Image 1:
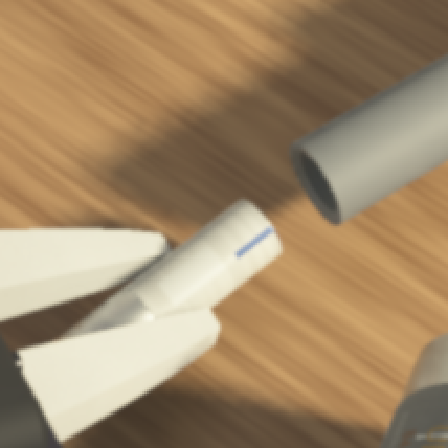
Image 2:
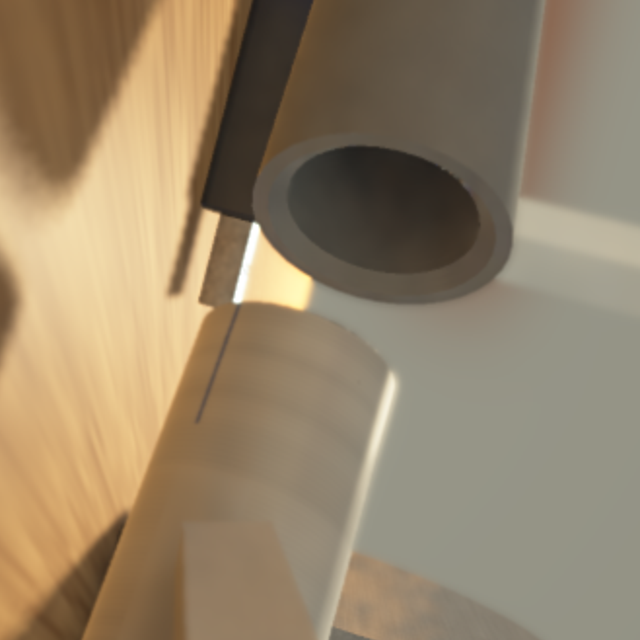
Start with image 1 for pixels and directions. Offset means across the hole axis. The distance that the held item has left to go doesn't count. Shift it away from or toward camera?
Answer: Toward

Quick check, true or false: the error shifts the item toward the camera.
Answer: False

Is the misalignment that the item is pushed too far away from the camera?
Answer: Yes

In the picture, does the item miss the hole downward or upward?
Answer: It misses downward in the picture.

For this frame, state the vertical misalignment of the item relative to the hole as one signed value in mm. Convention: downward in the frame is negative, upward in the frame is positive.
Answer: -2 mm

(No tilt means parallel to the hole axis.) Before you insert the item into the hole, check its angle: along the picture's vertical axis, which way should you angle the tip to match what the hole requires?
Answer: Down
